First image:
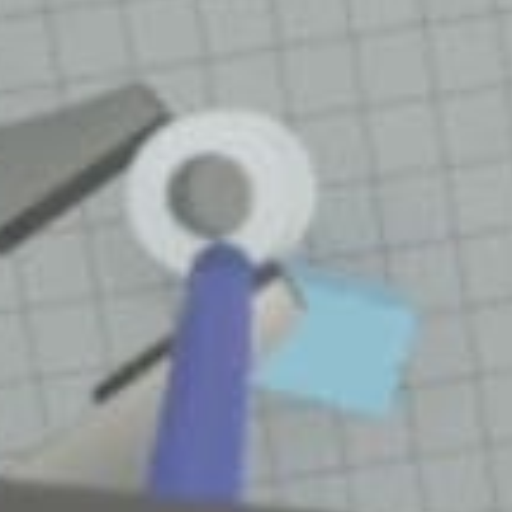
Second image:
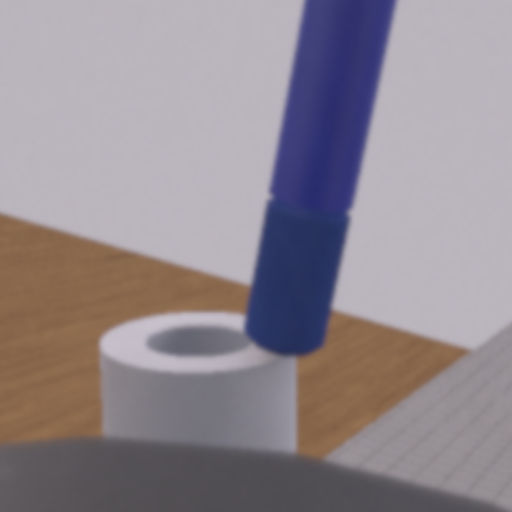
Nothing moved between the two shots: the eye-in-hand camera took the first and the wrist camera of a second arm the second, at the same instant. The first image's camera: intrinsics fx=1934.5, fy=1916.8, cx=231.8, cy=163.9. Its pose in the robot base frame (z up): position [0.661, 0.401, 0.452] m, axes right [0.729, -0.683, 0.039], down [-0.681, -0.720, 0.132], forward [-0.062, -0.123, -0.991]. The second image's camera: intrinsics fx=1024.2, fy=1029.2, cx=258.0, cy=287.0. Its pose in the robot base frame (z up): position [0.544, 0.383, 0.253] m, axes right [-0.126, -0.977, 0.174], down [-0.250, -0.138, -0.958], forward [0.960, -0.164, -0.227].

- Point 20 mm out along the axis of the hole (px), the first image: (191, 200)
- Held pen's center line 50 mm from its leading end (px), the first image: (206, 395)
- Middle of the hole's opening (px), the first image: (208, 196)
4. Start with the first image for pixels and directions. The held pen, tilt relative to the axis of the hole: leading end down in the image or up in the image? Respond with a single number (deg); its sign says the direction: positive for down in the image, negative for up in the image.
-10
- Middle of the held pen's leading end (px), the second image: (281, 344)
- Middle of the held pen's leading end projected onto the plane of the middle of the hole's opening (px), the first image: (222, 270)
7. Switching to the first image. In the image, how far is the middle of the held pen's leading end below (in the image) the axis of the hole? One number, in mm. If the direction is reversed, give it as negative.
8.9
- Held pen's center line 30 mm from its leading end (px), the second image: (345, 27)
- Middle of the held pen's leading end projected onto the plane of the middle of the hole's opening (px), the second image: (281, 351)
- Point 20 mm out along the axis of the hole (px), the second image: (195, 137)
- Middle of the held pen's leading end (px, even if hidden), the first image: (222, 270)
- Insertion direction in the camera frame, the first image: [0.08, 0.00, 1.00]
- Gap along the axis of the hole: 0.7 mm
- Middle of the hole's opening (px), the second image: (198, 339)
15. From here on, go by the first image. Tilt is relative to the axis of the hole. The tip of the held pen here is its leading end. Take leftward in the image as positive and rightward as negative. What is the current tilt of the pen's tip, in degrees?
3°
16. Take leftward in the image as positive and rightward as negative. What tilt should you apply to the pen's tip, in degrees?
-3°
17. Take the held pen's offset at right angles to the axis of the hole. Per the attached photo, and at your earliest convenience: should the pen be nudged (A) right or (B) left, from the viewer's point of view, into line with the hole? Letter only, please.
B
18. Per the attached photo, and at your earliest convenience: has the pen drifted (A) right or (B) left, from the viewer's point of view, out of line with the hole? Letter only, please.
A
